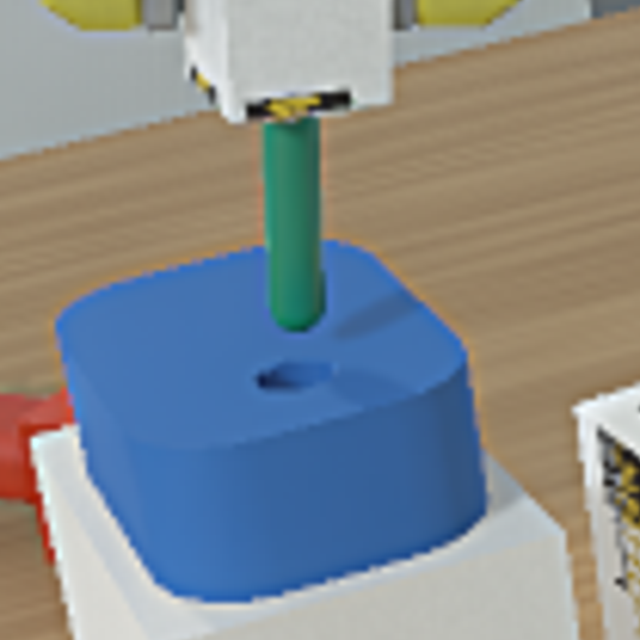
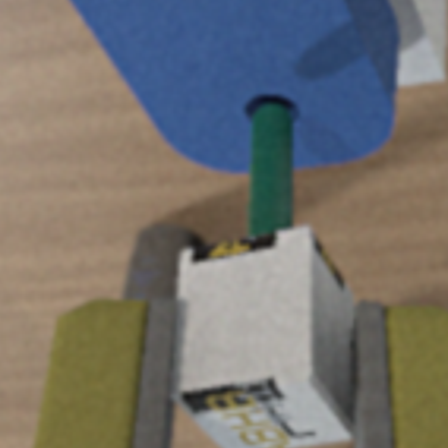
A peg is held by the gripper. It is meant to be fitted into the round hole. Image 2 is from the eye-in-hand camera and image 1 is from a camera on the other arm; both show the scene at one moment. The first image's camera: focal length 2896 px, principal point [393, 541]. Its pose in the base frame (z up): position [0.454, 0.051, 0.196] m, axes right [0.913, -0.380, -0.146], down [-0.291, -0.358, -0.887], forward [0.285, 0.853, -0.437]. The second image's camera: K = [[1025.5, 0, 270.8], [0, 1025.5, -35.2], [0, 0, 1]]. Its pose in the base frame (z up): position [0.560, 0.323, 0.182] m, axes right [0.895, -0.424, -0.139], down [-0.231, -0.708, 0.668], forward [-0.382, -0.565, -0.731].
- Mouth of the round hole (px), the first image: [295, 374]
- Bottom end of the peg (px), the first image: [298, 330]
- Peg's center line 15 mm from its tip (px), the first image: [290, 145]
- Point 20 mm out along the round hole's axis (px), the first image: [251, 126]
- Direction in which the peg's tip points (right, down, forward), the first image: [0.02, 0.89, 0.45]
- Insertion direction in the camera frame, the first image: [0.15, 0.89, 0.44]
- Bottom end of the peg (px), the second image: [273, 108]
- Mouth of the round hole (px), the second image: [272, 113]
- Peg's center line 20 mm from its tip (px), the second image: [269, 280]
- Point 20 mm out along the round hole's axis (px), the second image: [243, 275]
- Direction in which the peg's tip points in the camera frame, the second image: [0.02, -0.68, 0.74]
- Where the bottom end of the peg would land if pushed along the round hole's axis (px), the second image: [275, 92]
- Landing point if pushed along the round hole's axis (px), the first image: [302, 356]
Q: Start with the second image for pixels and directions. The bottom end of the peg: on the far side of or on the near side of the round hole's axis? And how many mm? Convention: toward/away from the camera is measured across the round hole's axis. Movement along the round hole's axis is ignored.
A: 3.4 mm to the near side
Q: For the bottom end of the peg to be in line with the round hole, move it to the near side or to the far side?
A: Far side
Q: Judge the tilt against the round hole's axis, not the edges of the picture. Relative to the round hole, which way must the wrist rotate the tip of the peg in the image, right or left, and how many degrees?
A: Right, 7 degrees
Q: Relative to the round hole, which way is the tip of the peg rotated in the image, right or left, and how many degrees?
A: Left, 7 degrees
